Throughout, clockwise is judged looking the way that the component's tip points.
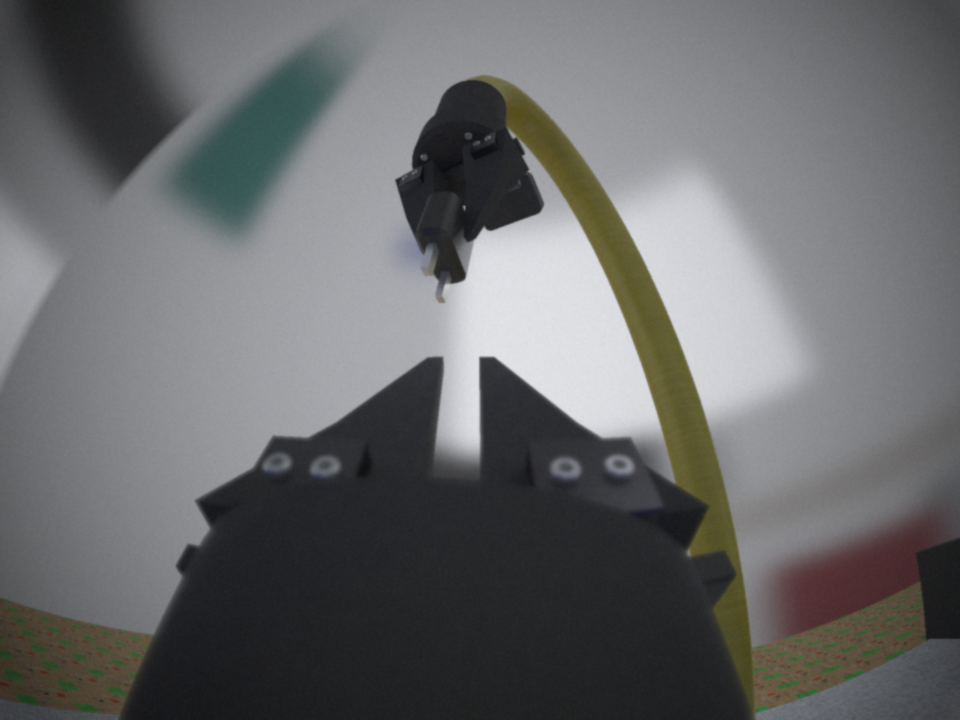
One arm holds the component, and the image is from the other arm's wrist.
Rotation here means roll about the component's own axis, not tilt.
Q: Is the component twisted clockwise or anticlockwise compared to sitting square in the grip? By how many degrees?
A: anticlockwise, 15.4°
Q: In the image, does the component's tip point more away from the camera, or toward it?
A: toward
